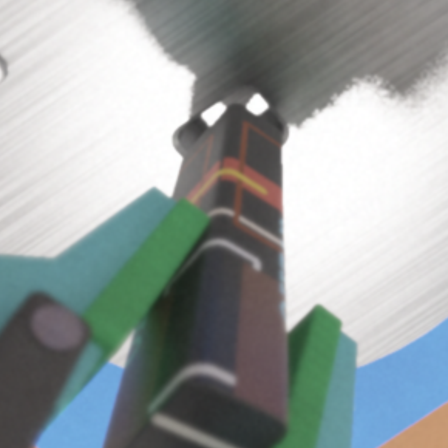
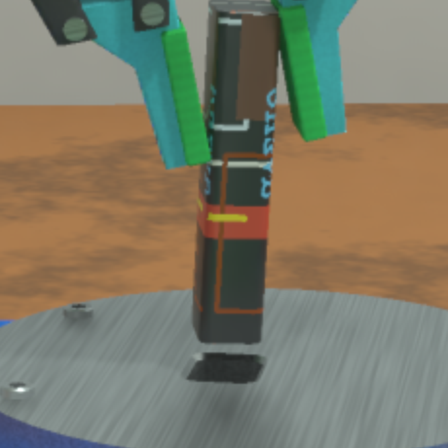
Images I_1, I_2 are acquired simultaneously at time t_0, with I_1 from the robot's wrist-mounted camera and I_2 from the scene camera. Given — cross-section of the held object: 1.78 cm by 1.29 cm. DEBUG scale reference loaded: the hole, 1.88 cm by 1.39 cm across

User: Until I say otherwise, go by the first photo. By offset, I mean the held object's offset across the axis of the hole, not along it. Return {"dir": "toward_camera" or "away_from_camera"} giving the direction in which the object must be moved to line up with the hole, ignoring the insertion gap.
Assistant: {"dir": "away_from_camera"}
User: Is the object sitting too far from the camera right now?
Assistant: No
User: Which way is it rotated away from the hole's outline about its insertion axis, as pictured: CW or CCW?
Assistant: CCW
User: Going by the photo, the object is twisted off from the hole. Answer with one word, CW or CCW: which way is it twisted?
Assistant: CCW
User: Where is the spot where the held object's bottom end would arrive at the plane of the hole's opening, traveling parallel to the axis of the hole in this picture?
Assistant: (235,134)
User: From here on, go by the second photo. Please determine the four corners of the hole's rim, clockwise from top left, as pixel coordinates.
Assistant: (198,353), (264,356), (252,382), (183,378)
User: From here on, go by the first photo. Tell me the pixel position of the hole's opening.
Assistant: (231,136)
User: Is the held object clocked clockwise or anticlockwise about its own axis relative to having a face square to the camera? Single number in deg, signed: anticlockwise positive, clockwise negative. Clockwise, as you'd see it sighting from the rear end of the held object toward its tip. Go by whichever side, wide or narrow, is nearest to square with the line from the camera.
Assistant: -31
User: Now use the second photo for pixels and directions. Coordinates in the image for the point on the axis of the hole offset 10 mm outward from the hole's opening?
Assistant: (226,320)
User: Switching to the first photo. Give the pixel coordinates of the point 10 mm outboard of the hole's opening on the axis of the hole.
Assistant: (227,159)
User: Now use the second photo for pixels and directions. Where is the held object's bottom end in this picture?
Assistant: (226,332)
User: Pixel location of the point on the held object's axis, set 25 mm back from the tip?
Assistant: (232,213)
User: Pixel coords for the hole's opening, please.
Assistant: (224,367)
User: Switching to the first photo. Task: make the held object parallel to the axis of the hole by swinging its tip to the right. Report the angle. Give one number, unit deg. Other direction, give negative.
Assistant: 1
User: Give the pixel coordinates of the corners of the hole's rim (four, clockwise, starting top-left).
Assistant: (170,137), (248,85), (290,136), (215,186)
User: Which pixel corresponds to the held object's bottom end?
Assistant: (232,150)
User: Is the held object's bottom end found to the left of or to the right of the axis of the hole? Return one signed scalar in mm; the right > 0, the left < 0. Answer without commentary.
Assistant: 0.6
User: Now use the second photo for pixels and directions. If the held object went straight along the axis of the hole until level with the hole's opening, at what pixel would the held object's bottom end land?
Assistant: (225,366)
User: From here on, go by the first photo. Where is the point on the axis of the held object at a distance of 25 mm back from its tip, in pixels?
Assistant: (222,223)
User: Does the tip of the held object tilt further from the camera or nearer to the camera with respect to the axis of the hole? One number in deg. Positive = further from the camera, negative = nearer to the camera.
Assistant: -1
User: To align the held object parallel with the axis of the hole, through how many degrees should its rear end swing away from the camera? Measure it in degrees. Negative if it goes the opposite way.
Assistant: -1
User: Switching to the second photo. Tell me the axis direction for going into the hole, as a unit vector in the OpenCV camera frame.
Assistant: [-0.05, 0.98, 0.19]
